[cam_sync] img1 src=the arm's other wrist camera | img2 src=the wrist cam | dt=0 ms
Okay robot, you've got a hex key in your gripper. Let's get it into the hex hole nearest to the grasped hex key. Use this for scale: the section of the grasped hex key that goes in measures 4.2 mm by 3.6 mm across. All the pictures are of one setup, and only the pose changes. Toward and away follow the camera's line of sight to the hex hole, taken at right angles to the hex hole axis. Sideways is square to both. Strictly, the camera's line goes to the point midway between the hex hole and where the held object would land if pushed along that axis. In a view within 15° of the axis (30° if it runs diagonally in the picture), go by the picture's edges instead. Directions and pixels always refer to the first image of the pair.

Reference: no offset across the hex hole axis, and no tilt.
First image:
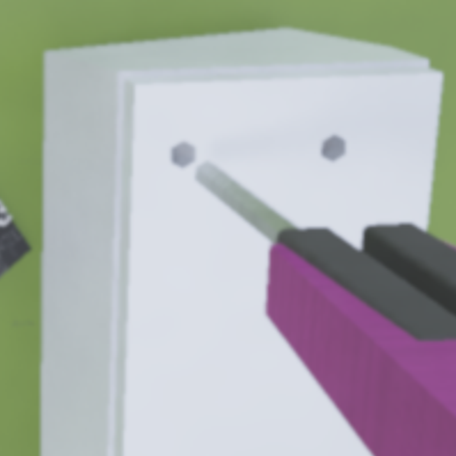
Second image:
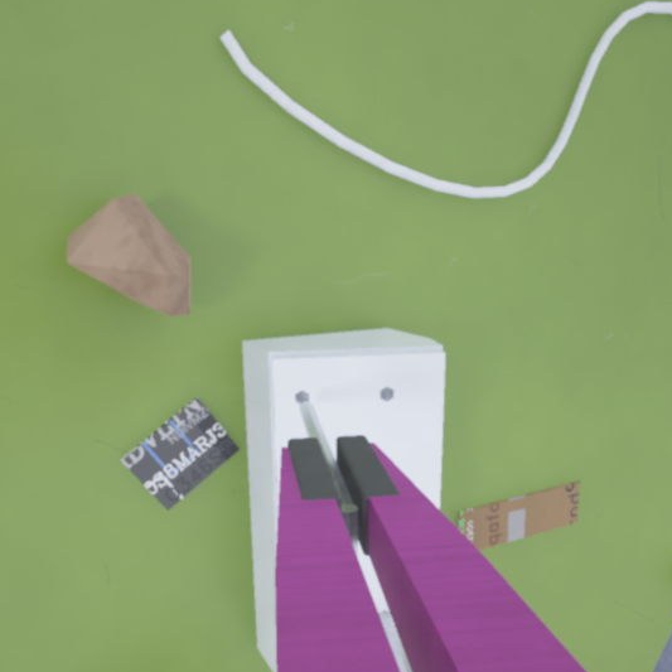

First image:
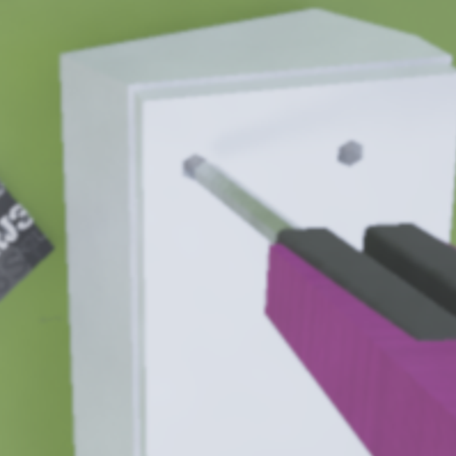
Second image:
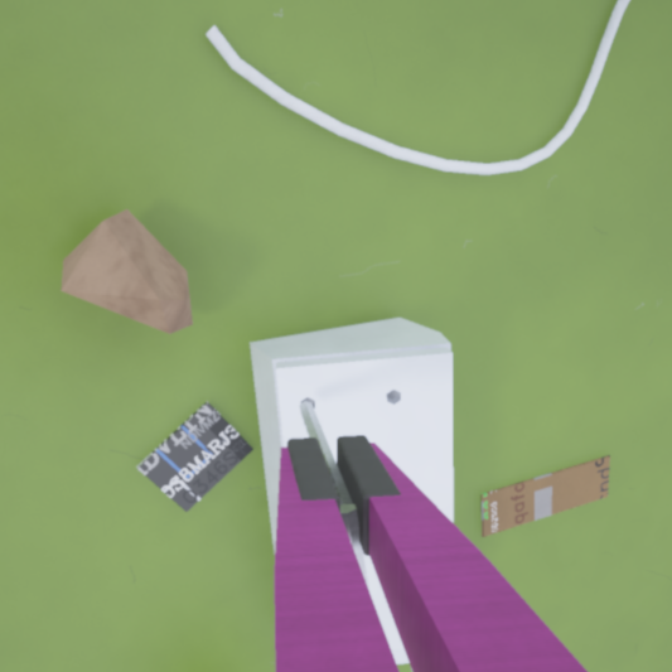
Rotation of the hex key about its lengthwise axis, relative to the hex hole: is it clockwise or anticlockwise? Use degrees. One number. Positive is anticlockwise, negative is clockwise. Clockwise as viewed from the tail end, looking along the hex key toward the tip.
5
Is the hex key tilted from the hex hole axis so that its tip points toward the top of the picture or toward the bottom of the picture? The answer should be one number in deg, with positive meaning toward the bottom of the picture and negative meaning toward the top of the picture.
5
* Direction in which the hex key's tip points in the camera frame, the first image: [-0.10, -0.29, 0.95]
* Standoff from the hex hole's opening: 10.1 mm

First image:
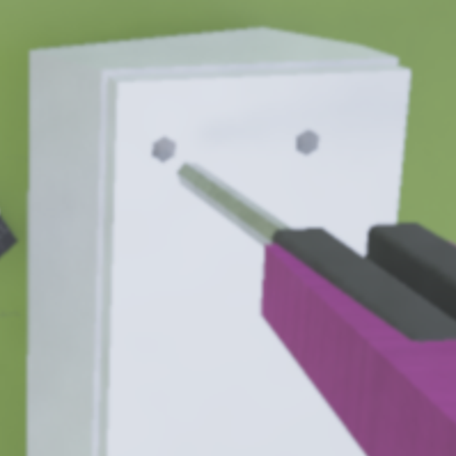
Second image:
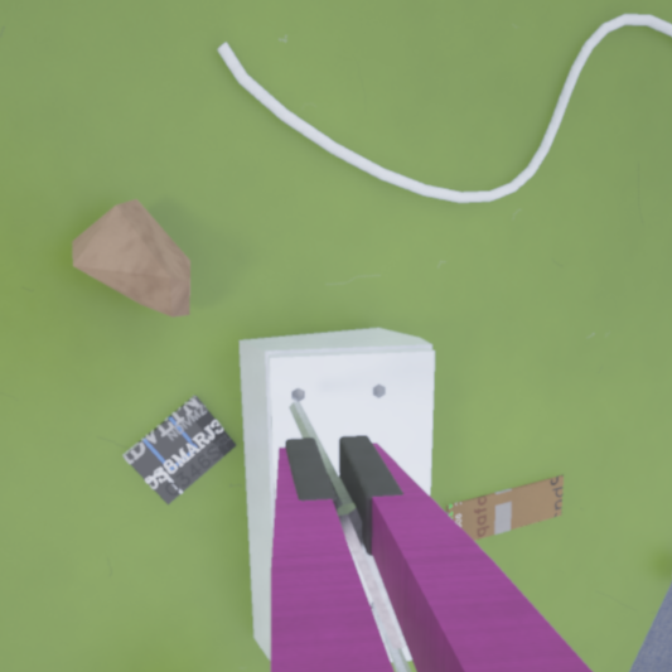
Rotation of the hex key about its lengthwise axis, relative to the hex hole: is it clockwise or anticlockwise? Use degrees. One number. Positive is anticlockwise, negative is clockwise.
21
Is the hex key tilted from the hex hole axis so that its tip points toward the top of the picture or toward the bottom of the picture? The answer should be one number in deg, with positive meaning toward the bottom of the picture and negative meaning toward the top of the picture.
0
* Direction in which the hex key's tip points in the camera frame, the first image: [-0.14, -0.29, 0.95]
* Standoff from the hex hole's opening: 21.0 mm

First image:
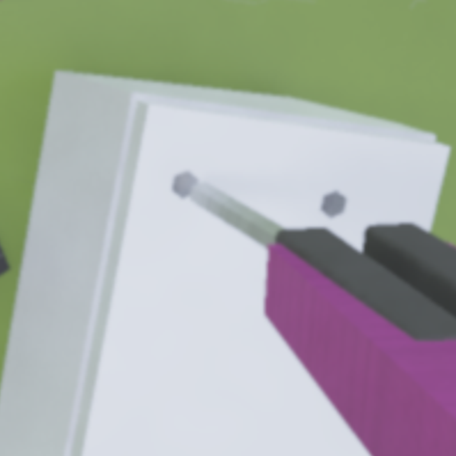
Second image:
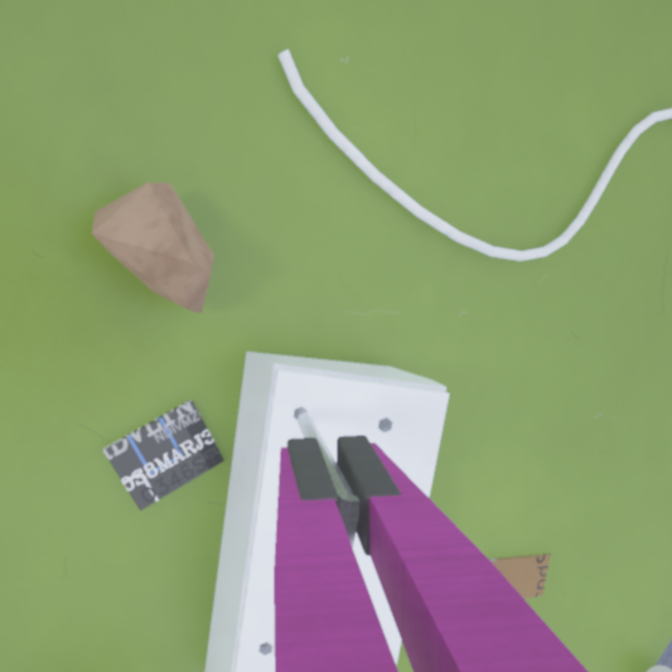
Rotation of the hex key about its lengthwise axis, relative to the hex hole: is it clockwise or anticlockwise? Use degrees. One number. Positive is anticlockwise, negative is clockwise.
0
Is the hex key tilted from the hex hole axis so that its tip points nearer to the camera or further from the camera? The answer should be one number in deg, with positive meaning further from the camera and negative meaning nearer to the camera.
0
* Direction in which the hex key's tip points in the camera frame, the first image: [-0.11, -0.22, 0.97]
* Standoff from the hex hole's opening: 7.4 mm

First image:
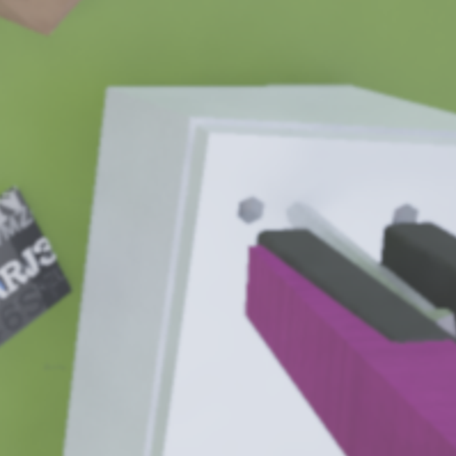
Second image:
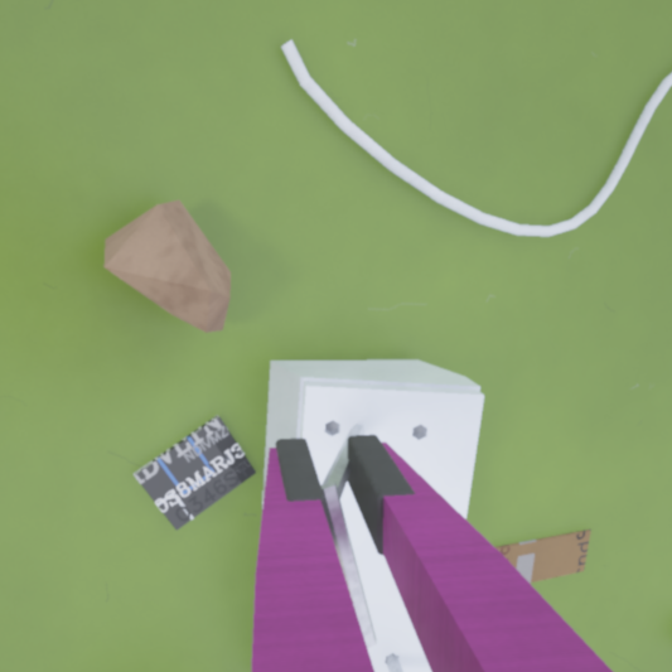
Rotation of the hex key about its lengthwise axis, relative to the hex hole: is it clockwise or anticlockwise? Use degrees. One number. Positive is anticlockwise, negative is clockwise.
19
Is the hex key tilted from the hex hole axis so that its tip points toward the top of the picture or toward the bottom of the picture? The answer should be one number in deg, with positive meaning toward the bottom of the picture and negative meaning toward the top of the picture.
8
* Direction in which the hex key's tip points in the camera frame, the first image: [0.13, -0.16, 0.98]
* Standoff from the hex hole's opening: 1.7 mm

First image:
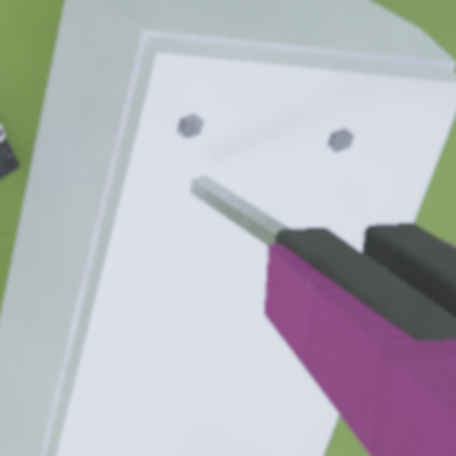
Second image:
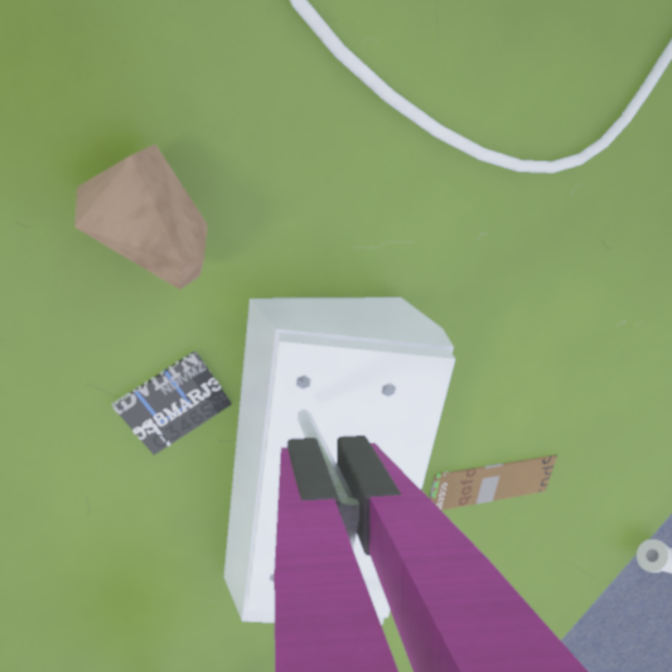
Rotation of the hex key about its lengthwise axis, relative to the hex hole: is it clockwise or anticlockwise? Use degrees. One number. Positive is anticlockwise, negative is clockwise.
-1
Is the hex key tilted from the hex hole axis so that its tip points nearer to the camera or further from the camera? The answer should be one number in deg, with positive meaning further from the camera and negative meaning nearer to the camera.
13
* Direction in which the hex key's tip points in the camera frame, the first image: [-0.11, -0.25, 0.96]
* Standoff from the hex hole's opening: 11.3 mm
